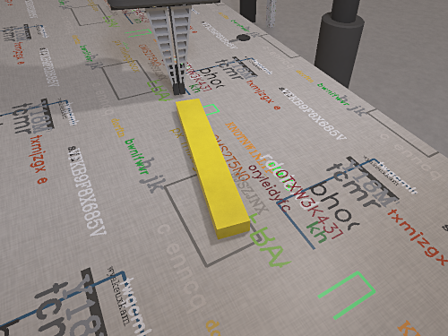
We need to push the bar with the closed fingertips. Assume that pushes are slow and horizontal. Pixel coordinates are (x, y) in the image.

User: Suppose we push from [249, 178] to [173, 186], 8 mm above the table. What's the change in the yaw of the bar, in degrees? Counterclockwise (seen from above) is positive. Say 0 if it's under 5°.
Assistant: -33
